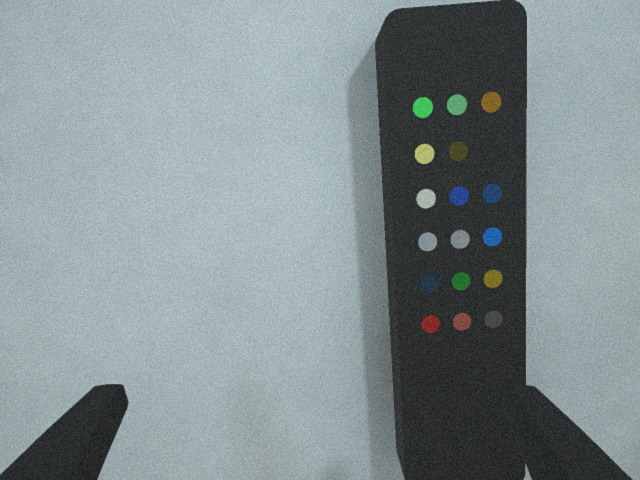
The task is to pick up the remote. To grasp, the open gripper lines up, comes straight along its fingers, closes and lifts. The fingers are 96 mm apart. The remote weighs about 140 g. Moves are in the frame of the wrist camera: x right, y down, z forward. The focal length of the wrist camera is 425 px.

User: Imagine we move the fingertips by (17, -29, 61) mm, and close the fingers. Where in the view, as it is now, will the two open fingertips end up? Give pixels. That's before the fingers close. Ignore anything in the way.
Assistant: (238, 264) and (479, 265)

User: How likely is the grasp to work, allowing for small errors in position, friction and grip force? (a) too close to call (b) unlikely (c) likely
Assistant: b

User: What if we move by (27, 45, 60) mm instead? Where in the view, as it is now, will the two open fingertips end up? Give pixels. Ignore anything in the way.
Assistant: (263, 452) and (505, 452)

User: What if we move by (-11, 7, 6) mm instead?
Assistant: (95, 409) and (451, 409)

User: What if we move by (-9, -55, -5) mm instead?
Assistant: (77, 173) and (474, 175)

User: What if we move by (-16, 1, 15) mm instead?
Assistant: (93, 380) and (425, 380)
